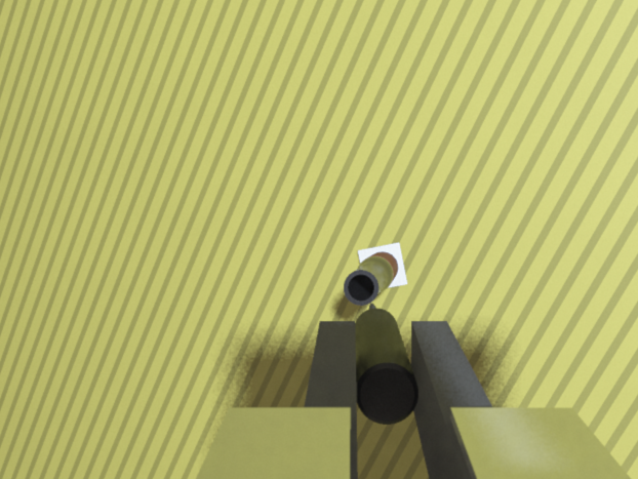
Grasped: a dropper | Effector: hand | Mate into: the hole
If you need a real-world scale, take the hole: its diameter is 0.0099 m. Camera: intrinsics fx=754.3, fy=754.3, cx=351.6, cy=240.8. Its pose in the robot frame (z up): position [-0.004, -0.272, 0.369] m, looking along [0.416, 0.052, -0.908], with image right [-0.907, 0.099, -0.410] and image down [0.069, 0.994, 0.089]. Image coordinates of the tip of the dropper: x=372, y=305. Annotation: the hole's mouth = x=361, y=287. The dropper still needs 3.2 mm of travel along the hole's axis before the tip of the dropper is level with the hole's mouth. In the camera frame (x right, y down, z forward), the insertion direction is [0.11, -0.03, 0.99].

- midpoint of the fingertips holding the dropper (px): x=382, y=357
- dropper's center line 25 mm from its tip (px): x=374, y=316
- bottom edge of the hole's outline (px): x=361, y=300
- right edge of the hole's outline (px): x=374, y=287
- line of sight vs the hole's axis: 8°
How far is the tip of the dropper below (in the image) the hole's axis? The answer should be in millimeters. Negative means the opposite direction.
6.0
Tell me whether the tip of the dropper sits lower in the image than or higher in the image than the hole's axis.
lower
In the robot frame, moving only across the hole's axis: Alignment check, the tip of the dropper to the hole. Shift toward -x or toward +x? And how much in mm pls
3.6 mm +x
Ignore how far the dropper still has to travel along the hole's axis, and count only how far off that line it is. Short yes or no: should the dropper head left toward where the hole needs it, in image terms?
Yes
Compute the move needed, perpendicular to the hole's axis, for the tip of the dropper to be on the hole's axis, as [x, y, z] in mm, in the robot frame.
[3.6, -6.4, 1.0]
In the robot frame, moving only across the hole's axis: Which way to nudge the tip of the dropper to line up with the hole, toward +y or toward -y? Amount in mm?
6.4 mm -y
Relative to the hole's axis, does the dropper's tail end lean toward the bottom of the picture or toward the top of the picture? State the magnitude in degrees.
2° down
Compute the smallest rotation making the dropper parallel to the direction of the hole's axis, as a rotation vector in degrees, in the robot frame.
[3, 6, 1]
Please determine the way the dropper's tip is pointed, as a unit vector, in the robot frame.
[0.41, -0.02, -0.91]
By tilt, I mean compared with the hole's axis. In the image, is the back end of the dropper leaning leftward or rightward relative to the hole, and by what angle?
Rightward, 6°
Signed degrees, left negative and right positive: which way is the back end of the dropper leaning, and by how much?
+6°
